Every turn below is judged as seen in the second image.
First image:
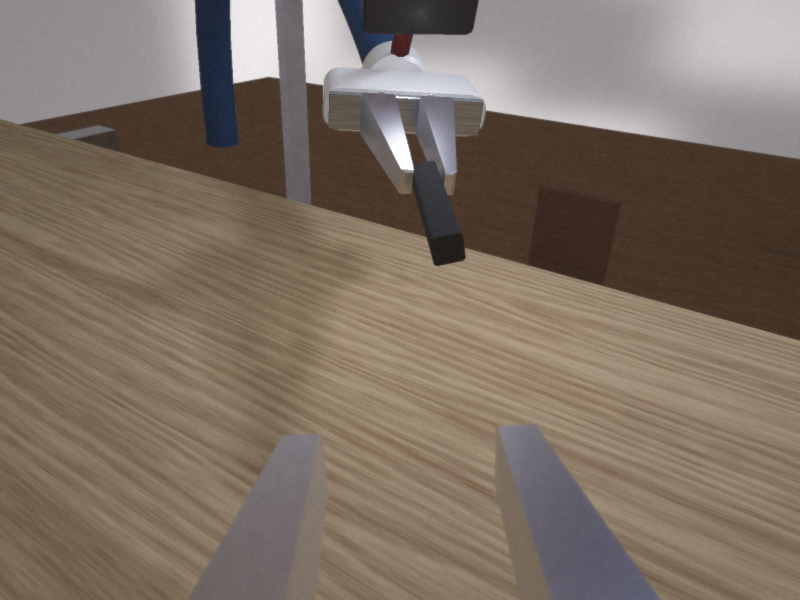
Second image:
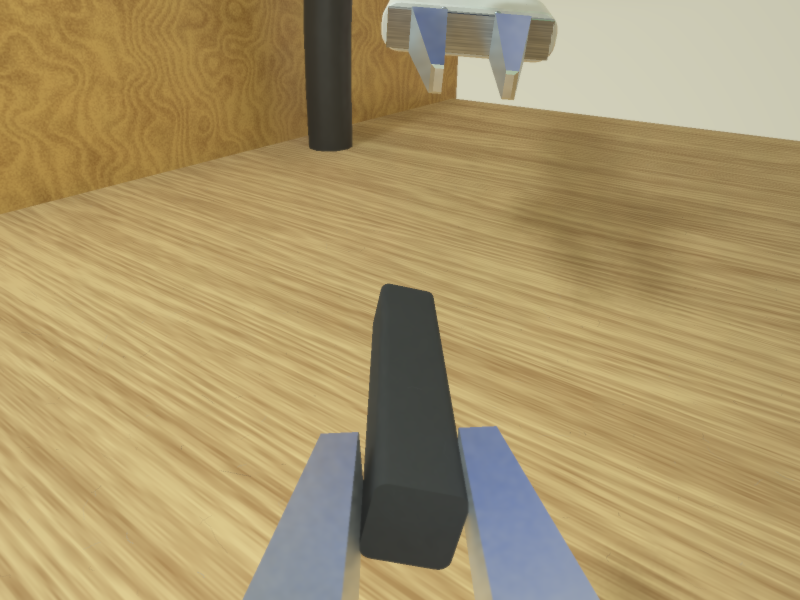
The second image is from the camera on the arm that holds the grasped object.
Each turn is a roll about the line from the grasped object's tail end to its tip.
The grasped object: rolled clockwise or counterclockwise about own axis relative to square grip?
clockwise
